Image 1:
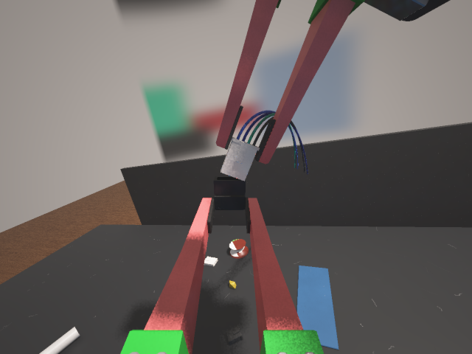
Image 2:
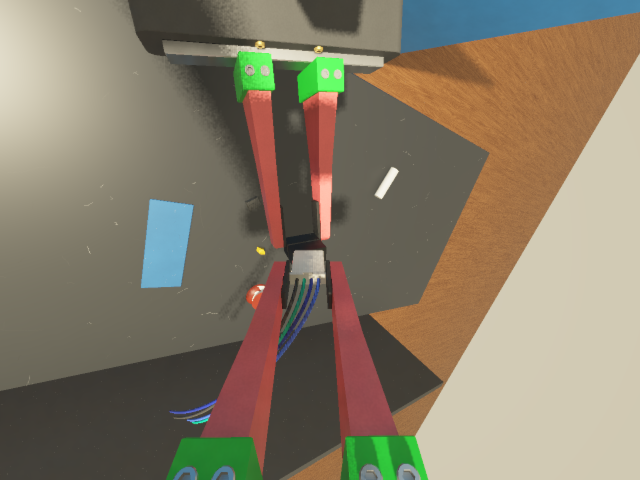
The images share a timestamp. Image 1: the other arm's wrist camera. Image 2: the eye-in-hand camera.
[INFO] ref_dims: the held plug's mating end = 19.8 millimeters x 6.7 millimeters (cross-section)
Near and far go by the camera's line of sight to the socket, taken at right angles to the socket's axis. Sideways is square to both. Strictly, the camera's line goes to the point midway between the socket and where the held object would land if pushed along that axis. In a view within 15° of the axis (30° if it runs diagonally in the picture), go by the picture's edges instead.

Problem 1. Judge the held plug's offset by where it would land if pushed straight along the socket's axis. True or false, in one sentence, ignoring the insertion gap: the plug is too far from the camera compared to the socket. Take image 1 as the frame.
False, it is not too far from the camera.

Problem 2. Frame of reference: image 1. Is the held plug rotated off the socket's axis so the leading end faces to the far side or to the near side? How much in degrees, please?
near side, 1°

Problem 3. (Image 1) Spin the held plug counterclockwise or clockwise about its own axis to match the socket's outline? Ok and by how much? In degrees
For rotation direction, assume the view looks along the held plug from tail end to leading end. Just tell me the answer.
0°

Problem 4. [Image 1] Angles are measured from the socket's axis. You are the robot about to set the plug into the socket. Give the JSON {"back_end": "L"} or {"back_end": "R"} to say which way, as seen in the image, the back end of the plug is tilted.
{"back_end": "R"}
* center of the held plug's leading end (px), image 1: (232, 175)
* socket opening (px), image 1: (229, 178)
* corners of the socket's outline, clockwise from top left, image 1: (217, 177), (242, 177), (242, 179), (216, 179)
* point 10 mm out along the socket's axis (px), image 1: (229, 166)
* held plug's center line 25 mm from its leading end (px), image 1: (244, 145)
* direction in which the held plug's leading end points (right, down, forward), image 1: [-0.36, 0.89, 0.28]
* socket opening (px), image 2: (310, 257)
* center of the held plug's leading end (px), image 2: (308, 254)
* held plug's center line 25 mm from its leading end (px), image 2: (307, 277)
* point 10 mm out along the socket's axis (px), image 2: (315, 264)
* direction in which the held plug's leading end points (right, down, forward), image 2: [-0.01, -0.50, 0.87]
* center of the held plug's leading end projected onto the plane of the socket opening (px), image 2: (306, 252)
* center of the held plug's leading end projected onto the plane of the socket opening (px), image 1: (232, 180)
